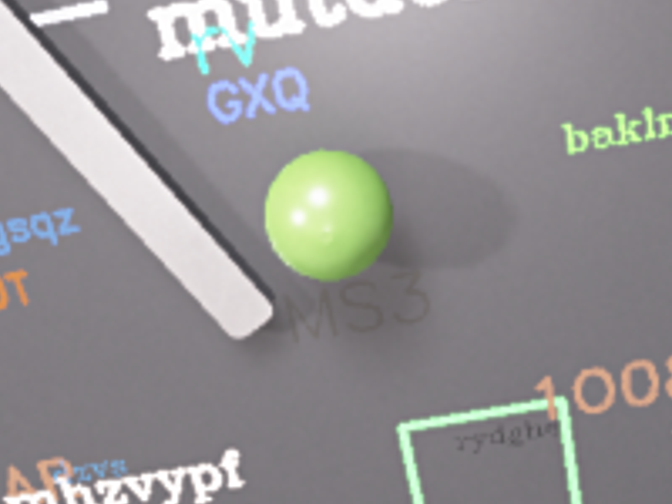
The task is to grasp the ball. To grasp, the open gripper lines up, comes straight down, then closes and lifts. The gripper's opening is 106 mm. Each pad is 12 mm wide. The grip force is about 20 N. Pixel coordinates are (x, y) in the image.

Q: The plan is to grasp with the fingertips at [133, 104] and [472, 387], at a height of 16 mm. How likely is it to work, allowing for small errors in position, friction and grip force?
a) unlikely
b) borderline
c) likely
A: b
